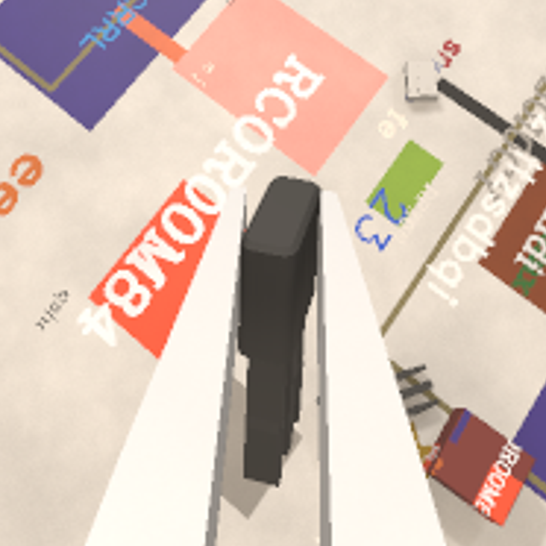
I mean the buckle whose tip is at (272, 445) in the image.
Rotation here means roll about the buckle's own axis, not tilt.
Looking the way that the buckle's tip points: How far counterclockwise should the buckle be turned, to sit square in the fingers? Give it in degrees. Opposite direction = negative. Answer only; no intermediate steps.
+13
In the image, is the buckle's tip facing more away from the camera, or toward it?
away
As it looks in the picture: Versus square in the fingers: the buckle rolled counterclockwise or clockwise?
clockwise
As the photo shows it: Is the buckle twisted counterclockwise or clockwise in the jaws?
clockwise
